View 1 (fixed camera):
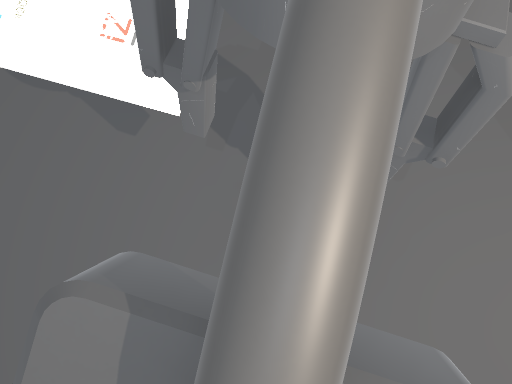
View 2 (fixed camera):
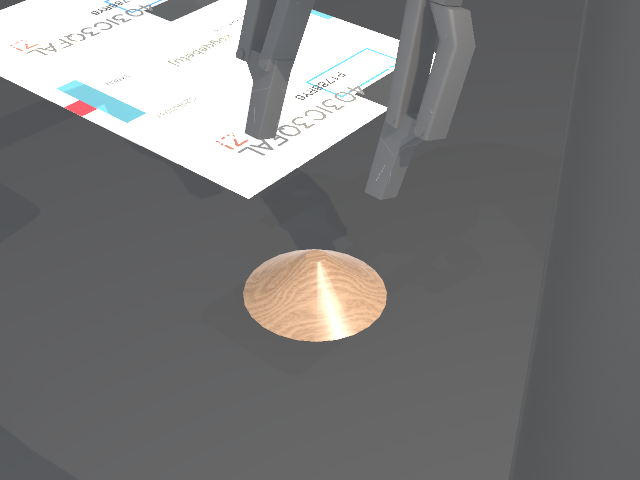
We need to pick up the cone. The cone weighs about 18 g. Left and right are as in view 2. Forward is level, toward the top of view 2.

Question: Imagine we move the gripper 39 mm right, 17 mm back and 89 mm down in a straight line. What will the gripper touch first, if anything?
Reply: The table
